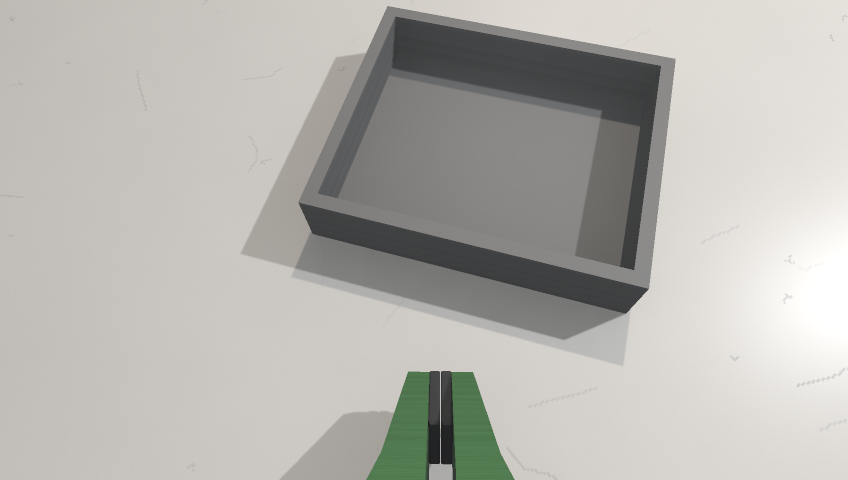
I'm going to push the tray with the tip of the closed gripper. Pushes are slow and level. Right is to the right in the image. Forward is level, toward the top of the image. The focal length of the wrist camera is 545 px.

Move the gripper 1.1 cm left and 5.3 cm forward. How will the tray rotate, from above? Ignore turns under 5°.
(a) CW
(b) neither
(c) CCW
a

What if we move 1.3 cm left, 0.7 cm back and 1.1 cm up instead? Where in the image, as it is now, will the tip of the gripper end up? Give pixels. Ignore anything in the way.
[381, 411]
